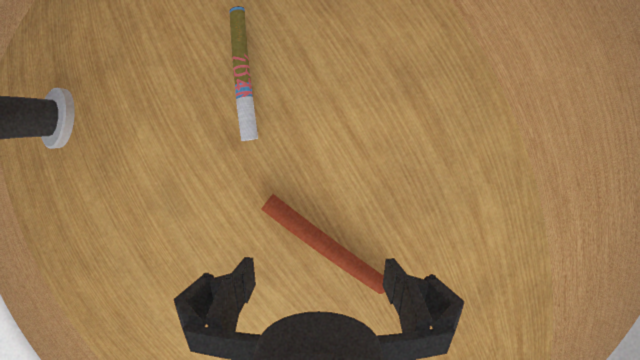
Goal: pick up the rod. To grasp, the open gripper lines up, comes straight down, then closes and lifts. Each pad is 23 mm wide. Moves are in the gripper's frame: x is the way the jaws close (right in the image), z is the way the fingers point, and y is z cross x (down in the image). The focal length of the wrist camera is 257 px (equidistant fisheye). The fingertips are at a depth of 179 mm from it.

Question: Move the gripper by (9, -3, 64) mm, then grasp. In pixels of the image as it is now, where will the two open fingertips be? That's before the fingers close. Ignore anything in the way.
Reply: (278, 238) and (377, 238)

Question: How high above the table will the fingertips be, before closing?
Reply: 14 mm

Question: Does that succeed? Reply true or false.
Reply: false

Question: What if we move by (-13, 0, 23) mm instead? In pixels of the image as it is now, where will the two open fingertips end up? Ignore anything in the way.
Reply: (246, 257) and (362, 259)

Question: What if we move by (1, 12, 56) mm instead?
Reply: (270, 255) and (370, 255)
